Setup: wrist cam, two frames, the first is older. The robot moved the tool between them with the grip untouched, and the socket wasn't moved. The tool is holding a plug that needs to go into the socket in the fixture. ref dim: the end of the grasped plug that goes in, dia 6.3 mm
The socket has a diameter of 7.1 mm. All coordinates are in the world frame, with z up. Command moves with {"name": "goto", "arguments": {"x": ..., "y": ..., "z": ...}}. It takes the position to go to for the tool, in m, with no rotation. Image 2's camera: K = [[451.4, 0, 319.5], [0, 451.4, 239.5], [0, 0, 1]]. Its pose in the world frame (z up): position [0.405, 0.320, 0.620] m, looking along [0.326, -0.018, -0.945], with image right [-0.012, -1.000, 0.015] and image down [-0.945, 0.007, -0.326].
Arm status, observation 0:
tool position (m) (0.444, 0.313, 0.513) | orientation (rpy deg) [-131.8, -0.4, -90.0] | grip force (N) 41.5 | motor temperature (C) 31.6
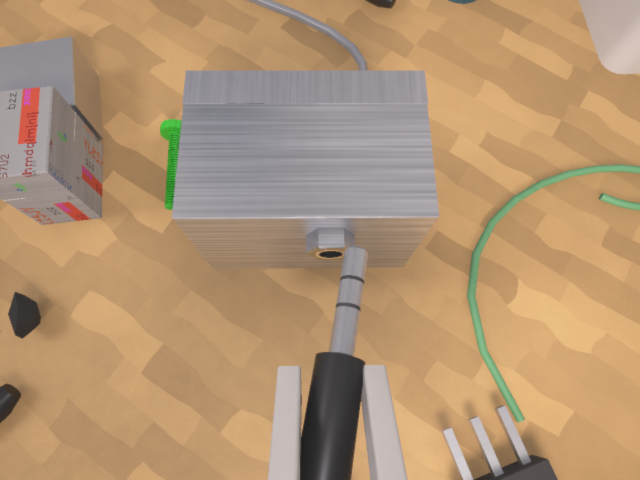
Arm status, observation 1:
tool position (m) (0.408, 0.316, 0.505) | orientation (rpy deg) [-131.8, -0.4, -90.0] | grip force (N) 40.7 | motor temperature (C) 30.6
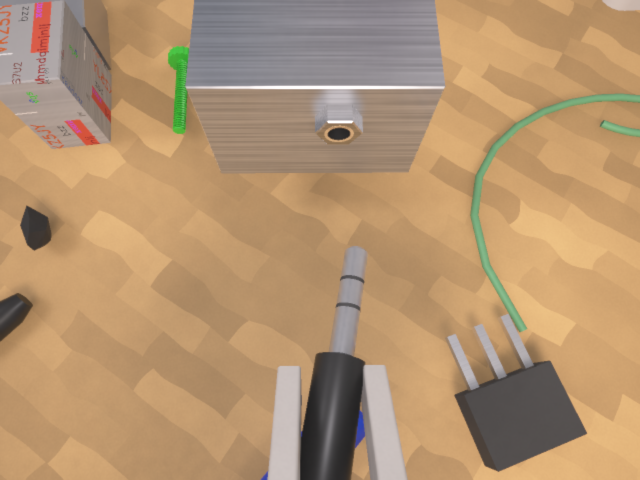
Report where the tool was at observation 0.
(0.444, 0.313, 0.513)
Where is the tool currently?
(0.408, 0.316, 0.505)
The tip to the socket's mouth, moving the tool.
{"name": "goto", "arguments": {"x": 0.445, "y": 0.320, "z": 0.503}}
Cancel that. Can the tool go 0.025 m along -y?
{"name": "goto", "arguments": {"x": 0.408, "y": 0.291, "z": 0.505}}
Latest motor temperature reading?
30.6 C
